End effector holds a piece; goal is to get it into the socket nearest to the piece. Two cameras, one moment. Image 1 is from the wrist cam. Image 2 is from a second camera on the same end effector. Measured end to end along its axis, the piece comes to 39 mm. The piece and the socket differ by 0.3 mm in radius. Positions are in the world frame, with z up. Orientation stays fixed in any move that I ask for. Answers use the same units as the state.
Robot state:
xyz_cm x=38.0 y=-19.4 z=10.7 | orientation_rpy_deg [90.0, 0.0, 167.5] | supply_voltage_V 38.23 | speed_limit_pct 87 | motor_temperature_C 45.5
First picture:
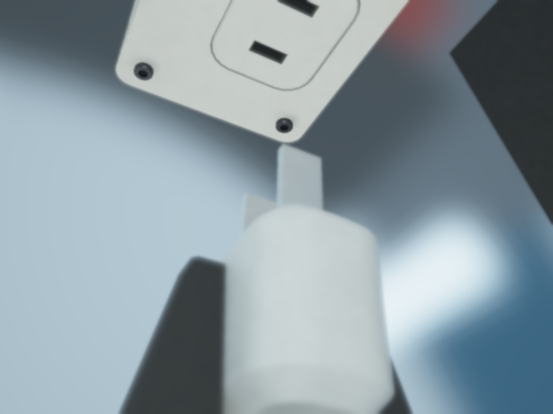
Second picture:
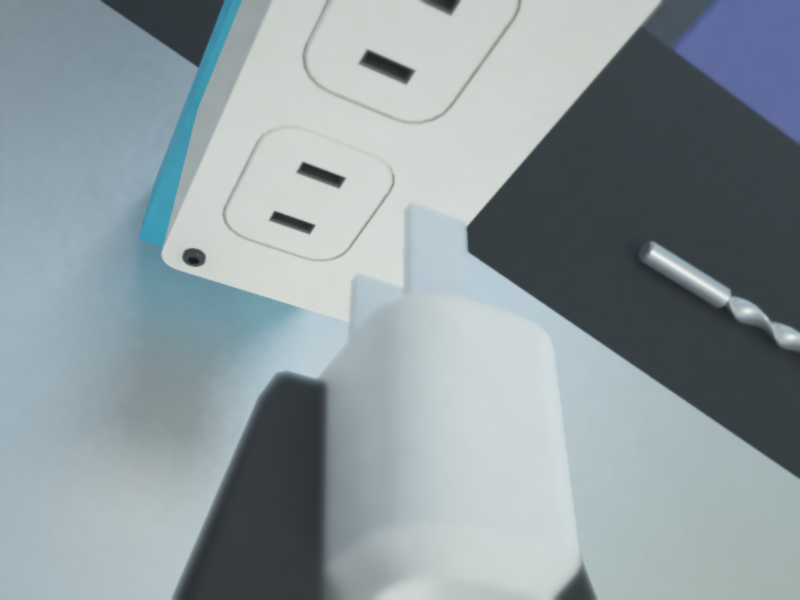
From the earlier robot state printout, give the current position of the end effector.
x=38.0 y=-19.4 z=10.7
